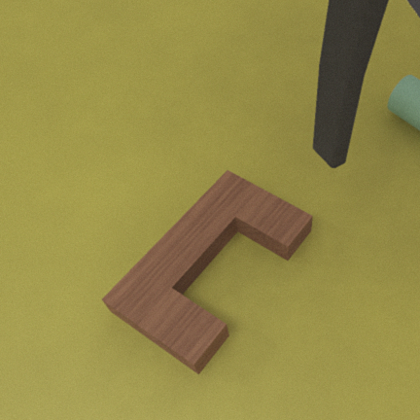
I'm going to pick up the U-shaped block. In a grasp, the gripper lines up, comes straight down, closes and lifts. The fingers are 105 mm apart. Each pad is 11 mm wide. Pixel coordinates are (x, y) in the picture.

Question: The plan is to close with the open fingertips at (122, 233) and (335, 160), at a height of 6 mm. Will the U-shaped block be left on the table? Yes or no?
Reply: Yes
